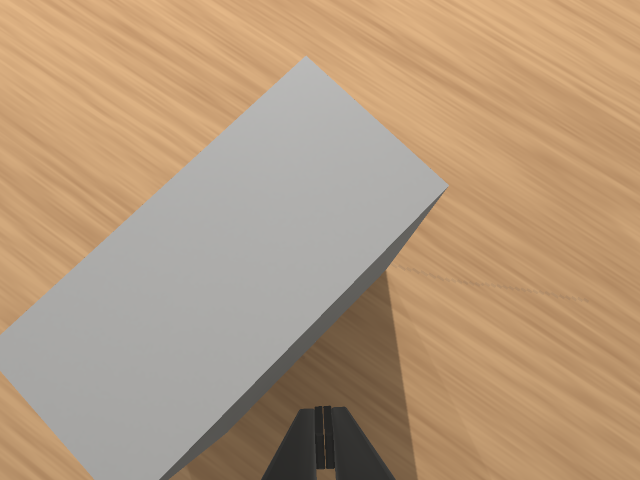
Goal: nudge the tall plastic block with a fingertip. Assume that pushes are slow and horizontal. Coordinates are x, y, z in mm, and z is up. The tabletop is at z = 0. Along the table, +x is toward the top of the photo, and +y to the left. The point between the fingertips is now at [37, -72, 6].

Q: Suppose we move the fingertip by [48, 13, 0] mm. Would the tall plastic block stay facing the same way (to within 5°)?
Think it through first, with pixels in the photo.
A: The push goes from [323, 421] to [278, 244].
In the photo, it goes mostly up.
The center of mass is at [255, 296]. Projected to the push's height, it's at [269, 309].
The push's line passes right of the center of mass.
Pushing up, right of the center of mass, turns it counterclockwise.
Answer: No.

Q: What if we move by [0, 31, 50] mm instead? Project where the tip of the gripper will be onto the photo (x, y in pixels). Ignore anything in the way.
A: [146, 454]

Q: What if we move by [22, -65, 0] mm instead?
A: [561, 338]

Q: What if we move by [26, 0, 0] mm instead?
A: [323, 320]

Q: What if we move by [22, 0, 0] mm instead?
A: [323, 335]
